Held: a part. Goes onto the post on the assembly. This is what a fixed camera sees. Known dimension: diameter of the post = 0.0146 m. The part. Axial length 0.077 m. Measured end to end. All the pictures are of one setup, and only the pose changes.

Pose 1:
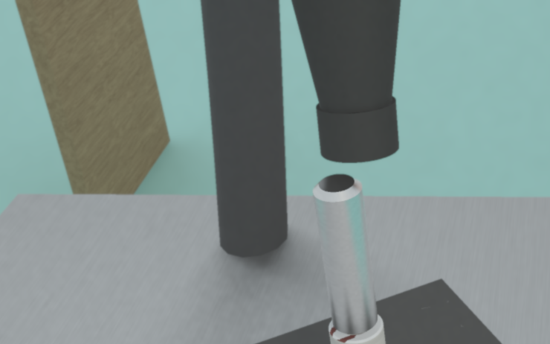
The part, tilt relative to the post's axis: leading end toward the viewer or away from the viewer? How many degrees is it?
11° toward
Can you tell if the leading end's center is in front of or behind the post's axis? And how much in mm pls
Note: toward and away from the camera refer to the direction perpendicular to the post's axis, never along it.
8.7 mm behind
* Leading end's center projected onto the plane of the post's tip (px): (361, 164)
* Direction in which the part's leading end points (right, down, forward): [0.10, 0.93, 0.36]

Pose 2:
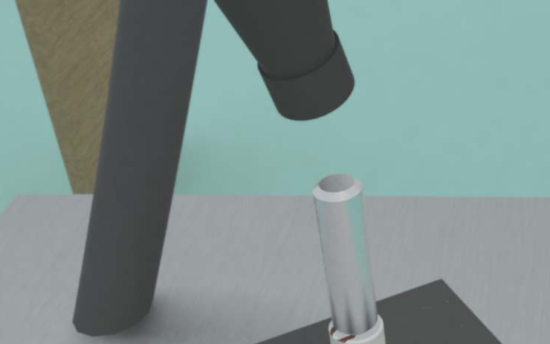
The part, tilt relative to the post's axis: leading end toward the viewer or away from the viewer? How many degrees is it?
11° away
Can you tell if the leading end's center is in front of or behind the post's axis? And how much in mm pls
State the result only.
2.4 mm behind
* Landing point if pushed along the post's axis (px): (327, 180)
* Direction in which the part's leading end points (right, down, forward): [0.33, 0.67, 0.67]

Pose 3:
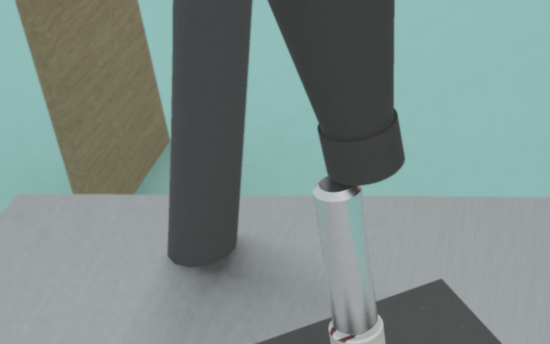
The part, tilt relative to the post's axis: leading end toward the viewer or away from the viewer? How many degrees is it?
1° away
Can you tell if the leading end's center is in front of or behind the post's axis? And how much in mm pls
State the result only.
5.1 mm behind
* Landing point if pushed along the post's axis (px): (366, 170)
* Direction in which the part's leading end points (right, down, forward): [0.20, 0.82, 0.54]
